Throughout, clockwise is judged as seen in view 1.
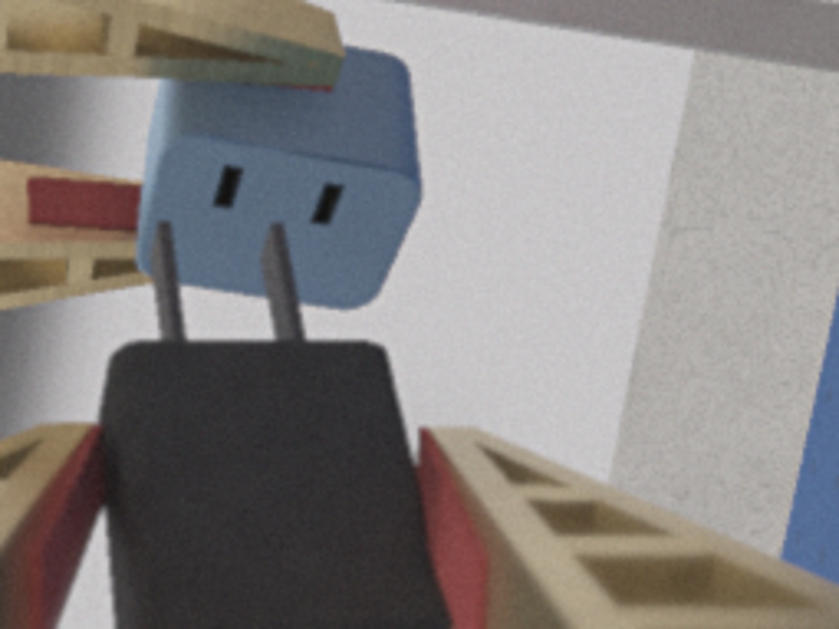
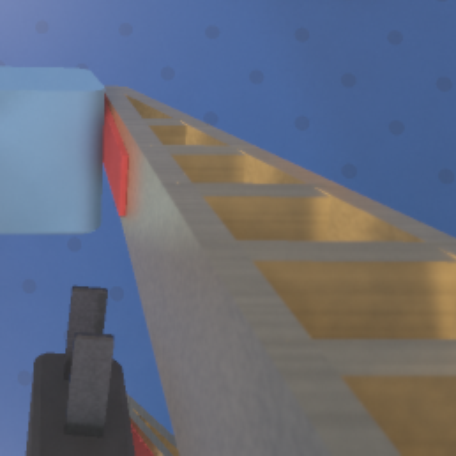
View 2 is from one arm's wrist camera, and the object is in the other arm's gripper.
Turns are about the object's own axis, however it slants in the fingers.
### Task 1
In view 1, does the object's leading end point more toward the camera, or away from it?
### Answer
Away
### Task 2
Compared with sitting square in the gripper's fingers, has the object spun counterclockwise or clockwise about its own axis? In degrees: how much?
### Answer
Clockwise, 11°
